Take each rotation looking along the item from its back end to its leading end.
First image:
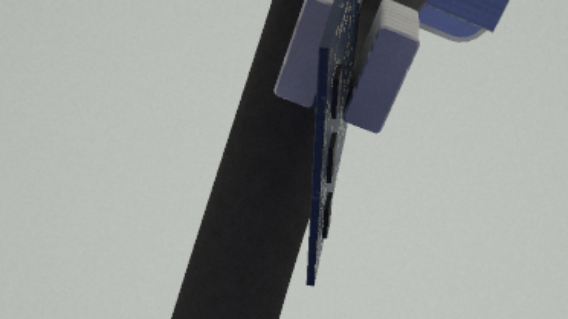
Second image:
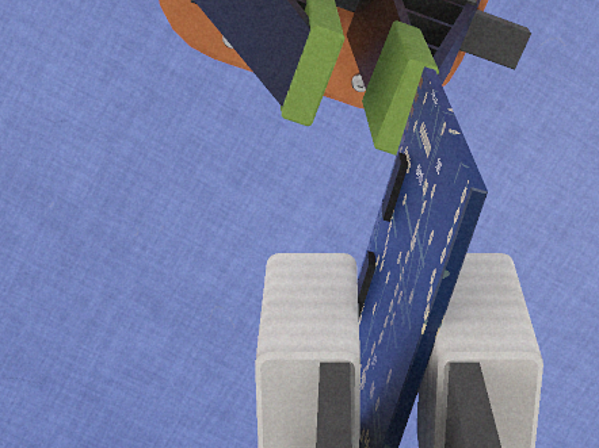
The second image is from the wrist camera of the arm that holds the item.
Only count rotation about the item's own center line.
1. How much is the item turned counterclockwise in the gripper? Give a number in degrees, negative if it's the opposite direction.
-16.1
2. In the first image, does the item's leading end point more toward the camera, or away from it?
Toward
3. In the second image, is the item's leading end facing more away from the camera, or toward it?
Away
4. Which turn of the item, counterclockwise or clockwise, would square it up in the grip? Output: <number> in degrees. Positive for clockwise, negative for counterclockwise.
-16.1
